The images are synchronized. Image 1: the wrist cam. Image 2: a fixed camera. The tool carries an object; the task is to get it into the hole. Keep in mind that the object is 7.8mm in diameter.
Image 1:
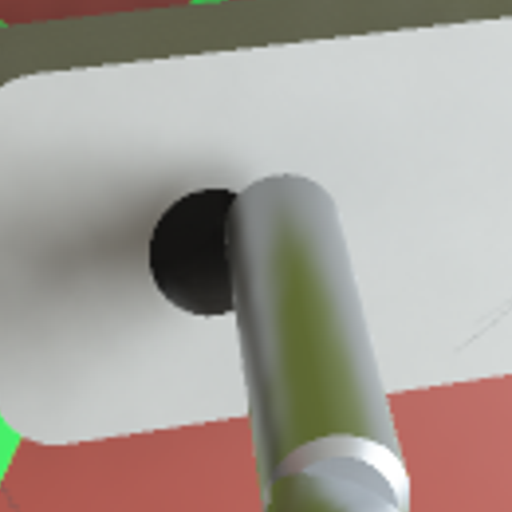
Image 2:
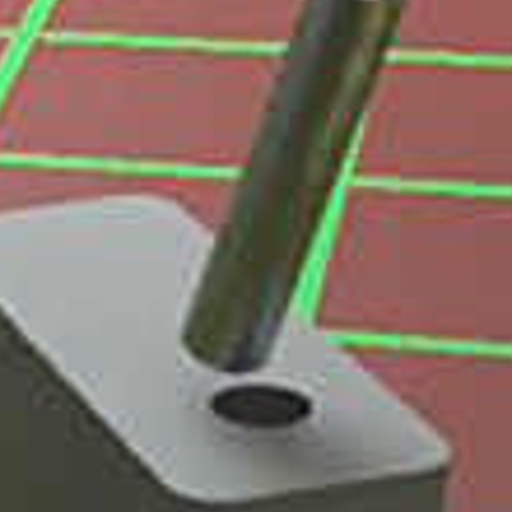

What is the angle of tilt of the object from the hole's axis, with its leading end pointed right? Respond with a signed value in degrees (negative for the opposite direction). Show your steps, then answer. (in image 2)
Leading end at (220, 355)
30 mm back along its center line: (341, 37)
If it were straight, that would be at (238, 18)
The difference has a component of 103.7 px right
At about 12.62 px/mm, that's 103.7 / 12.62 = 8.2 mm
Its rear end leans asin(8.2 / 30) = 16° that way, so its leading end points left
Answer: -16
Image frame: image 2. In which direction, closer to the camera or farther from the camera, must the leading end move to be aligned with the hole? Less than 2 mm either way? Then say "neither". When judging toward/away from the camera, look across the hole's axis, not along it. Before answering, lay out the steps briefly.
Image 2: leading end at (220, 355), hole at (261, 405)
Image 1: leading end at (281, 223), hole at (211, 252)
Let g be the gap along the axis, d the offset away from image 2's camera, and s the offset to the right in image 2
s ≈ -3.6 mm
In image 2 it looks 4.1 mm out along the axis: 0.9 g + 0.43 d = 4.1
In image 1 it looks 2.0 mm out along the axis: 0.25 g + 0.87 d + 0.43 s = 2.0
Solving: g = 3.0 mm, d = 3.2 mm
Answer: Closer
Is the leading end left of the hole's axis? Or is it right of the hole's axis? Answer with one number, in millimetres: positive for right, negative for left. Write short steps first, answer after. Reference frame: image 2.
Leading end at (220, 355), hole at (261, 405)
Gap along the axis ≈ 3.1 mm
Pushed straight in, it lands at (219, 388)
Its miss has a component of 42.7 px left
Scale that way ≈ 11.95 px/mm
Offset = 42.7 / 11.95 = 3.6 mm
Answer: -3.6
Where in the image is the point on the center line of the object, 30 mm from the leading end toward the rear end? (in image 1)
(327, 454)
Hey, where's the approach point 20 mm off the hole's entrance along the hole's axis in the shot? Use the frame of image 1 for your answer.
(271, 313)
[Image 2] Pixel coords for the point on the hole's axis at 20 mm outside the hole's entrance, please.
(273, 184)
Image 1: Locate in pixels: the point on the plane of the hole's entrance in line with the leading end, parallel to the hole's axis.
(272, 216)
